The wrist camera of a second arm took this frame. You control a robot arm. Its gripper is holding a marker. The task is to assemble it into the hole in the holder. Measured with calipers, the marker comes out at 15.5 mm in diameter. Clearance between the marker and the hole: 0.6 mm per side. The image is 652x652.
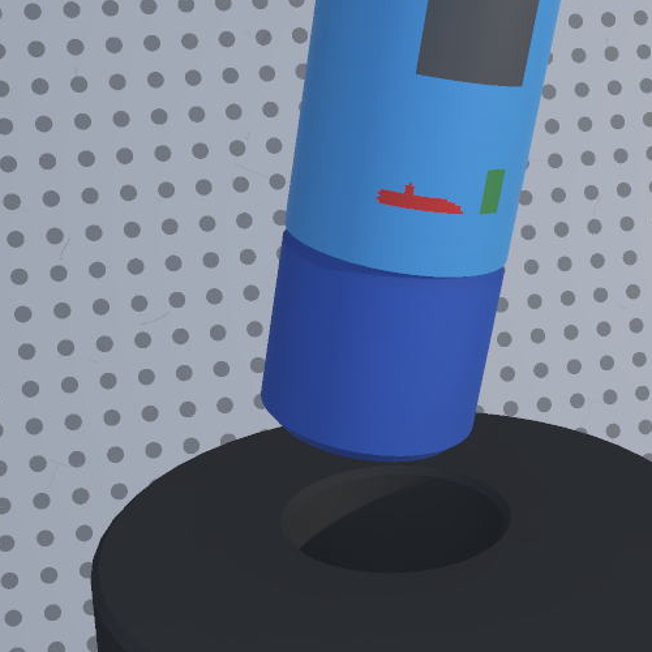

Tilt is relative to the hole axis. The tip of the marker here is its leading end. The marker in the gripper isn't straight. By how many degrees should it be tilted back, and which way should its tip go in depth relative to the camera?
3°, tip toward the camera
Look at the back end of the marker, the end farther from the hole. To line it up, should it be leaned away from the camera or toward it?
Away
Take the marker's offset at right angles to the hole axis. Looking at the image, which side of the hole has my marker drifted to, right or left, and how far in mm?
Left, 2.1 mm
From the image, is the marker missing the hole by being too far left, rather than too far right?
Yes
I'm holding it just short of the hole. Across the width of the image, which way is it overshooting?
To the left.
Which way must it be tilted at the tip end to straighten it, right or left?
right
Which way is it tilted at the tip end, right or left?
left
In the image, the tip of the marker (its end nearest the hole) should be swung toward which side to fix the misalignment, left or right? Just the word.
right
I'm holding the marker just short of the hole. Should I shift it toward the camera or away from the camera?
I should shift it away from the camera.
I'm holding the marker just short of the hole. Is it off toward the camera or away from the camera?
It's off toward the camera.
